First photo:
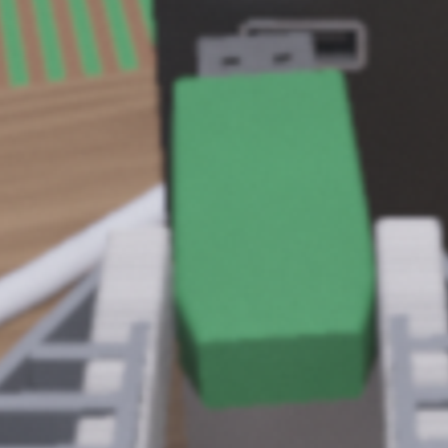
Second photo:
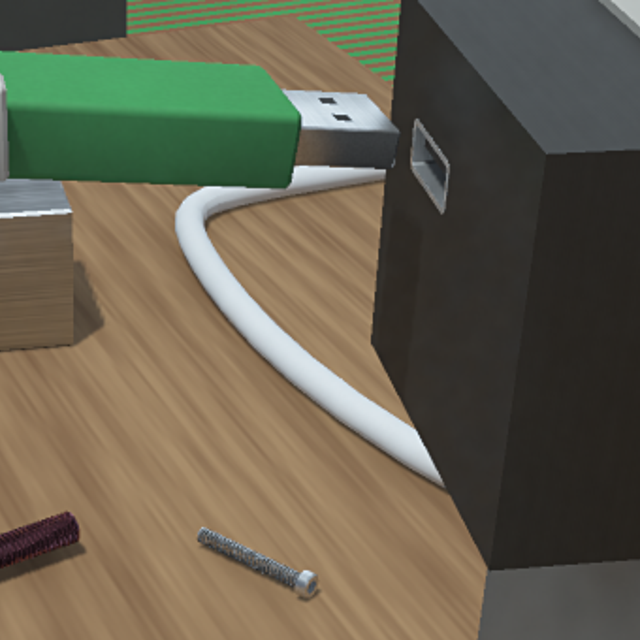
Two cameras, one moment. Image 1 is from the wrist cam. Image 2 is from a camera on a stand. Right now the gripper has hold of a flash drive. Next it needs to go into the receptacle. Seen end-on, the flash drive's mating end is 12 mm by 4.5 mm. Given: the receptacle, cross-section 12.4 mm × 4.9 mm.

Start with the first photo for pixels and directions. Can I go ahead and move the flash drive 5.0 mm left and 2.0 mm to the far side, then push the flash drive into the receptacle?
No. That move goes the wrong way. Tilt the flash drive's rear end 4 deg left and 7 deg to the far side, pivoting on its tip. Shift the flash drive 5.0 mm right and 2.0 mm to the far side. Then guide it straight in.
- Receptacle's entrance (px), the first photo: (302, 46)
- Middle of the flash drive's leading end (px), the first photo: (255, 53)
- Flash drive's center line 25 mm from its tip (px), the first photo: (265, 178)
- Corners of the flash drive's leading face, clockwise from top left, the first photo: (198, 38), (310, 31), (312, 68), (200, 75)
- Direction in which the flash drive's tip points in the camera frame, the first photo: [-0.06, -0.37, 0.93]
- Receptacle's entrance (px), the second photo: (429, 165)
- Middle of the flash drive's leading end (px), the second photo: (379, 131)
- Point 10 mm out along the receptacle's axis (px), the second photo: (339, 170)
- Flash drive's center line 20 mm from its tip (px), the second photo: (206, 122)
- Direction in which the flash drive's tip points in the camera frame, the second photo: [0.97, 0.00, 0.24]
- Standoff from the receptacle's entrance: 4.5 mm
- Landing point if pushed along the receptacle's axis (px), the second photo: (419, 129)
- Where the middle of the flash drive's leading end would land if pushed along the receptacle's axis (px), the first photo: (256, 29)
